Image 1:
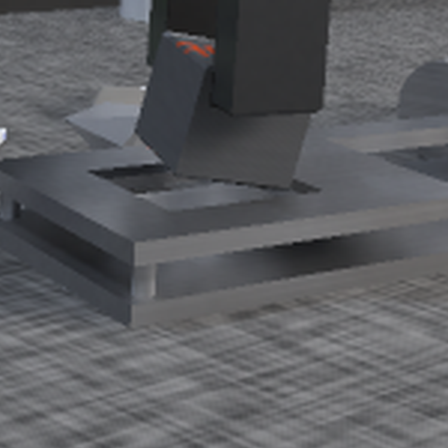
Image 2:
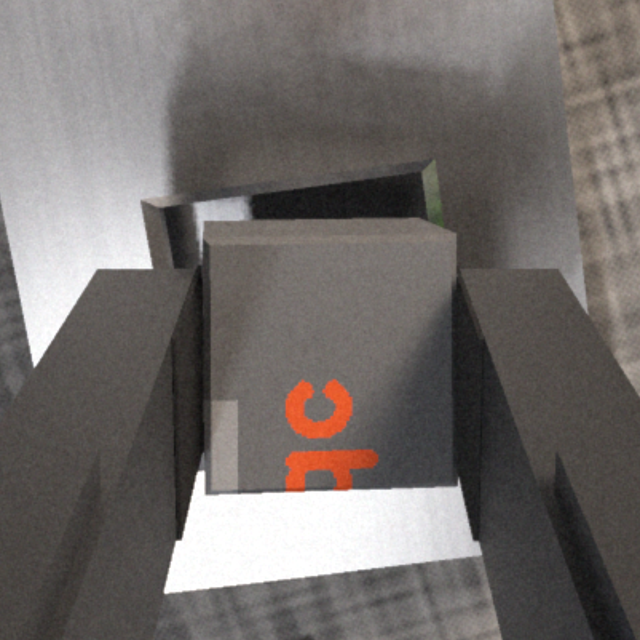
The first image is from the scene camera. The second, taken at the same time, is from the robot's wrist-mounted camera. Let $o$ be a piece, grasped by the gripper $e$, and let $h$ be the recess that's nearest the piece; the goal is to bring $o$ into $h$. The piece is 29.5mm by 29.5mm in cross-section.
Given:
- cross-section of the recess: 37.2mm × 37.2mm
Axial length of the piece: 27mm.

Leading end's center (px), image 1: (210, 162)
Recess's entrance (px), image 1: (204, 181)
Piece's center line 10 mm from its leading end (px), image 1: (221, 122)
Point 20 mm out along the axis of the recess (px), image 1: (209, 97)
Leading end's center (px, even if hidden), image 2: (312, 326)
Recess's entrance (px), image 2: (308, 320)
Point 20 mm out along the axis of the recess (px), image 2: (301, 376)
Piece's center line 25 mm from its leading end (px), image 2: (331, 362)
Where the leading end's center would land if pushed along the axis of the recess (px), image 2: (313, 315)
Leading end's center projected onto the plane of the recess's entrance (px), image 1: (208, 181)
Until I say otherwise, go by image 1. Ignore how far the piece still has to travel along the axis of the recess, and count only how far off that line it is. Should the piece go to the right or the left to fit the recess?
It should go to the left.
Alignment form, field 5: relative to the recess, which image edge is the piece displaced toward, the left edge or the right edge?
Right edge
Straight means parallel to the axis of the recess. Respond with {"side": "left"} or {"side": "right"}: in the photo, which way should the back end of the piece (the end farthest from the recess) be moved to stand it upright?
{"side": "left"}
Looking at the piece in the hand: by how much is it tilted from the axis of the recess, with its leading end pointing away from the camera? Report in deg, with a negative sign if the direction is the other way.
3
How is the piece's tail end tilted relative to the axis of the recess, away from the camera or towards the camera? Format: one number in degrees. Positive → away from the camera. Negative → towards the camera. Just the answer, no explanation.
-3
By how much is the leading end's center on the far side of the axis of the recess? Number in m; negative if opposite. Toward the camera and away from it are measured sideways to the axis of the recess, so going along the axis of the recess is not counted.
-0.0004
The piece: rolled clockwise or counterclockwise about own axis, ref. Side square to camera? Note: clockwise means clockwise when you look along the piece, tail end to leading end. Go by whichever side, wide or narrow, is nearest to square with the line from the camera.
Counterclockwise
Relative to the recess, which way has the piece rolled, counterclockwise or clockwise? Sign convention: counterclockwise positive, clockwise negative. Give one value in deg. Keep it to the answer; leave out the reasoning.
-8
